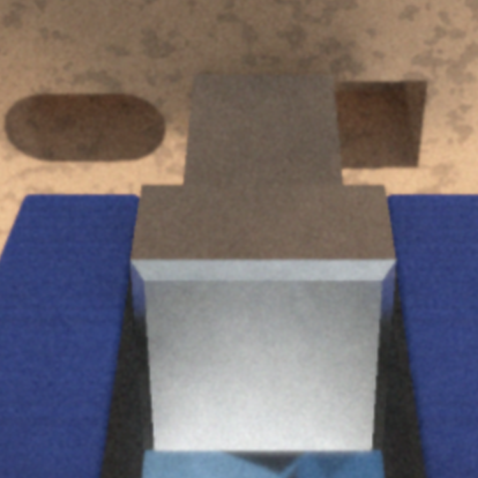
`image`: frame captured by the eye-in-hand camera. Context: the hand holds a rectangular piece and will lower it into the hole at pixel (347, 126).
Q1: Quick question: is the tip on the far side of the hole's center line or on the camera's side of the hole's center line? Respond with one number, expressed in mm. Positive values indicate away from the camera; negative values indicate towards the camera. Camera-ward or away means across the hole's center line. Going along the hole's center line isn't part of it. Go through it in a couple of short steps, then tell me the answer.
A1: Tip at (263, 116), hole at (347, 126)
Gap along the axis ≈ 1.8 mm
Pushed straight in, it lands at (262, 104)
Its miss has a component of 26.7 px towards the camera
Scale that way ≈ 7.68 px/mm
Offset = 26.7 / 7.68 = 3.5 mm
=> -3.5

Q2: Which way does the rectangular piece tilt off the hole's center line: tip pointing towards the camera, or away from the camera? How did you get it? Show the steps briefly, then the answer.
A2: If it were straight, the rectangular piece would be seen about 40° from end-on
It's seen about 32° from end-on
Its rear end leans 40 - 32 = 8° towards the camera, so its tip points away from the camera
=> away

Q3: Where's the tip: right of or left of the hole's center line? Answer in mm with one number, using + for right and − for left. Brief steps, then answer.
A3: Tip at (263, 116), hole at (347, 126)
Gap along the axis ≈ 1.8 mm
Pushed straight in, it lands at (262, 104)
Its miss has a component of 83.4 px left
Scale that way ≈ 10.07 px/mm
Offset = 83.4 / 10.07 = 8.3 mm
=> -8.3
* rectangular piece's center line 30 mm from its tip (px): (263, 321)
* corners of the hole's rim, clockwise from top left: (272, 81), (428, 80), (418, 168), (271, 169)
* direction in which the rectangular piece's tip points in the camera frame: [0.00, -0.51, 0.86]
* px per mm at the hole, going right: 10.0
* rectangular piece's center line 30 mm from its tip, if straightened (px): (268, 362)
